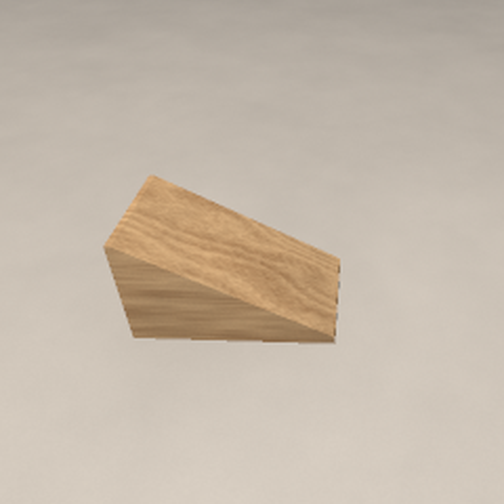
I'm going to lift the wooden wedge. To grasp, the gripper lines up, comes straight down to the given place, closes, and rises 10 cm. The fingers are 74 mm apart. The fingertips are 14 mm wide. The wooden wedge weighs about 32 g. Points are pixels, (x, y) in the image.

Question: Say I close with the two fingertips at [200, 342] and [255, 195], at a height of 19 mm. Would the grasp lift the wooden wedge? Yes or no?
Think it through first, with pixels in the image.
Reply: Way in: clear.
The fingers overlap it by 7 mm from their tips.
Width at the pads: 38 mm
Once gripped, the pads press on it head-on.
Weight: about 32 g
Center of mass: [213, 269], 6 mm horizontally from the middle of where it's gripped
The pads can hold that.
Answer: Yes
